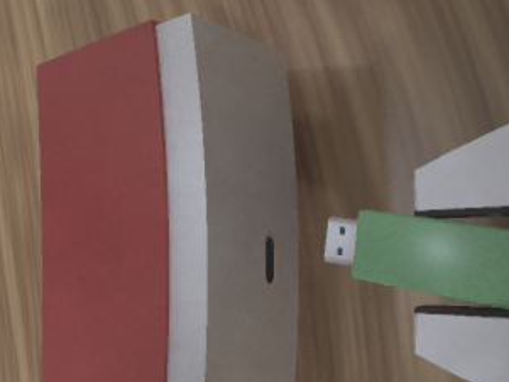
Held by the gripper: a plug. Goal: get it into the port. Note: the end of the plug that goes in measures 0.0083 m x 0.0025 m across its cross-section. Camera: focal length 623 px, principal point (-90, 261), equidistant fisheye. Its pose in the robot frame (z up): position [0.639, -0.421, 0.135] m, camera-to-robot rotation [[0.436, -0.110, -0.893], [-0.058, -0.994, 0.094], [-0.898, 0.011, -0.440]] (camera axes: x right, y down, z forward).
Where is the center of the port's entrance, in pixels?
(269, 260)
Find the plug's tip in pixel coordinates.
(328, 238)
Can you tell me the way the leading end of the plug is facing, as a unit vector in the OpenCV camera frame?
[-0.45, -0.15, 0.88]
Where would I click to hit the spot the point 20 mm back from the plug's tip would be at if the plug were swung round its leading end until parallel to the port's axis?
(427, 236)
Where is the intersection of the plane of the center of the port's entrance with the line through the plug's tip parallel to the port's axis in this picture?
(269, 240)
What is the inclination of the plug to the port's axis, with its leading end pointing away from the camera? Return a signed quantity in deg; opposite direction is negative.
-1
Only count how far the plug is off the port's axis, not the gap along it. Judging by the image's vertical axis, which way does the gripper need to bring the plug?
Down
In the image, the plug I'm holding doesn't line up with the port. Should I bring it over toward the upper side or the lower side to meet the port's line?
lower
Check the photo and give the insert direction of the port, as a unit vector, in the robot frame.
[-0.99, 0.11, 0.00]
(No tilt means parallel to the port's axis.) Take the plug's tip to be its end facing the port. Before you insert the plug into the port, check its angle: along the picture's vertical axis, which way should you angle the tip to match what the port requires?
Down
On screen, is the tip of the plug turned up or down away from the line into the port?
up
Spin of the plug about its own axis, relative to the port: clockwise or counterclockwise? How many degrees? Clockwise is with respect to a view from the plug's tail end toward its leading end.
1 degree clockwise
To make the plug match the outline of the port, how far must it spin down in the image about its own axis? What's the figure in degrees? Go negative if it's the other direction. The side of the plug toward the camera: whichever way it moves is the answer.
1
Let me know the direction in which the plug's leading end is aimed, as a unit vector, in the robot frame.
[-0.97, 0.26, 0.02]
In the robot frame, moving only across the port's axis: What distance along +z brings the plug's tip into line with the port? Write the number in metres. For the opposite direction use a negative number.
-0.0002
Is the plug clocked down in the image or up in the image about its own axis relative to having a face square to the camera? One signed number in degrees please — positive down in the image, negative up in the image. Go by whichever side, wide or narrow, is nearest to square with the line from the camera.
2
